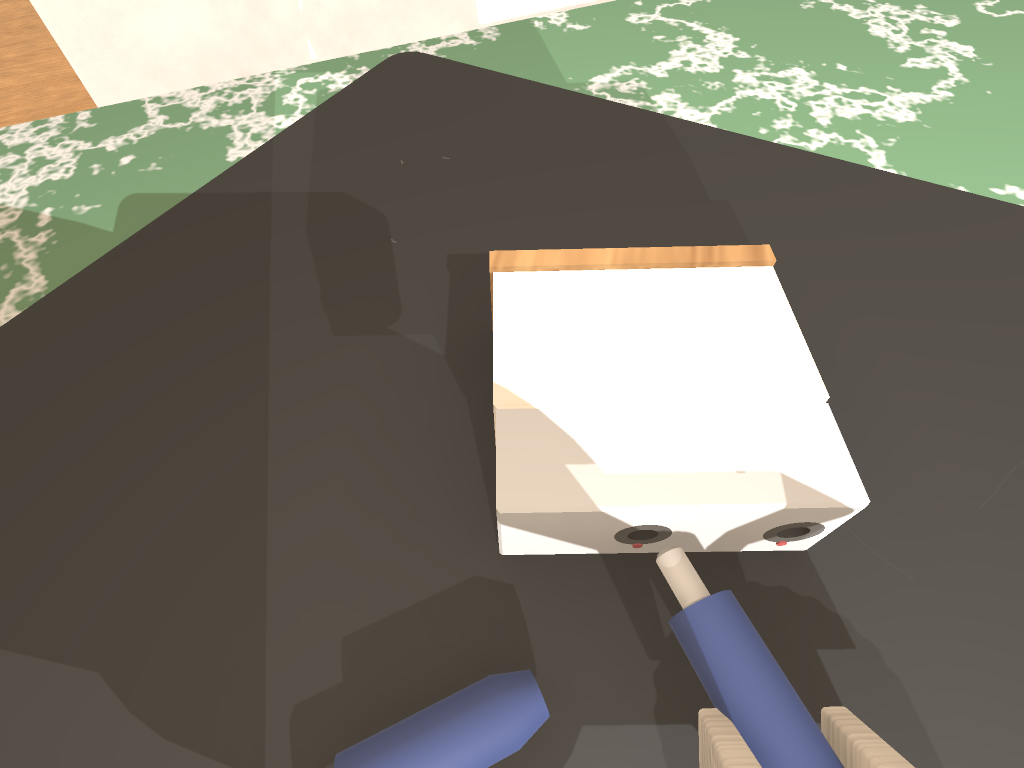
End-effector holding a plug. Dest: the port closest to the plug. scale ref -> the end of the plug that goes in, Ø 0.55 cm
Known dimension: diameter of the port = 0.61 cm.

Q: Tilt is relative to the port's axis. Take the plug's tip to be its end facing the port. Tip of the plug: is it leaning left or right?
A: Left.
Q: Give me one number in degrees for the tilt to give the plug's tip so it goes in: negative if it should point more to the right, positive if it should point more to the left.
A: -21°
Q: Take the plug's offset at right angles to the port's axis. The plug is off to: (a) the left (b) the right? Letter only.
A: b
